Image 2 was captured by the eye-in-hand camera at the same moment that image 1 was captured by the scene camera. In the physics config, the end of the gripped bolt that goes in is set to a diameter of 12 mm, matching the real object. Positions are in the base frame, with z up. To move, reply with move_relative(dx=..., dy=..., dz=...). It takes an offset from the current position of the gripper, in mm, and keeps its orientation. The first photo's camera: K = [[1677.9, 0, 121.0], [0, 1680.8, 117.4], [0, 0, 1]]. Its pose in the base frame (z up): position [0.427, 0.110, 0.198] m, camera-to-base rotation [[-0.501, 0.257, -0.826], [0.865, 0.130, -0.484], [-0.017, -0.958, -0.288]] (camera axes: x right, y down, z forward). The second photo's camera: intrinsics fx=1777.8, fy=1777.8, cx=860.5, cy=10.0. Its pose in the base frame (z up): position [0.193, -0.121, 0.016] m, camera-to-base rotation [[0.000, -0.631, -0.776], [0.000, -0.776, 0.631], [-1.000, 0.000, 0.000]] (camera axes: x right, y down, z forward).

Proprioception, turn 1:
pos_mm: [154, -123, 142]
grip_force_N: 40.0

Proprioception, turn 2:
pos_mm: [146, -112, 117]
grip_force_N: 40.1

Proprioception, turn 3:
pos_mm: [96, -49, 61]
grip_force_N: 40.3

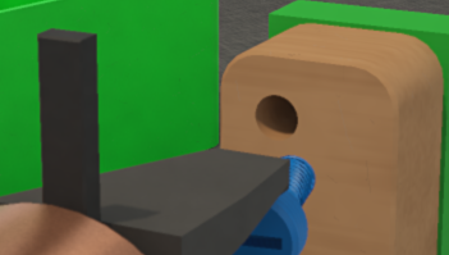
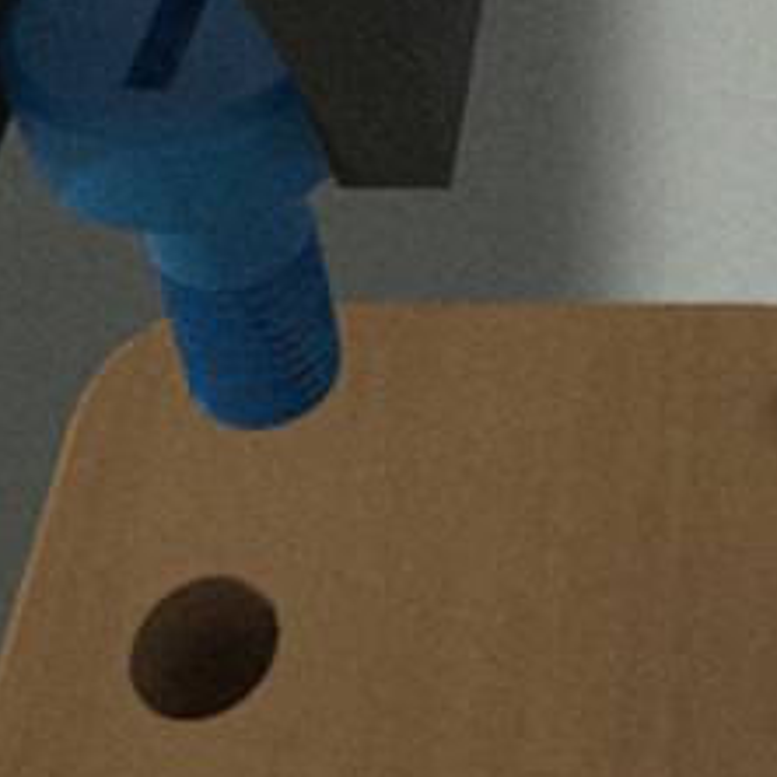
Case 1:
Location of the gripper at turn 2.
[146, -112, 117]
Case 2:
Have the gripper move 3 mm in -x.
move_relative(dx=-3, dy=0, dz=0)
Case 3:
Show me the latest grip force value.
40.3 N
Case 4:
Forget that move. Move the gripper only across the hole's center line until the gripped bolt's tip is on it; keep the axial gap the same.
move_relative(dx=0, dy=-15, dz=8)
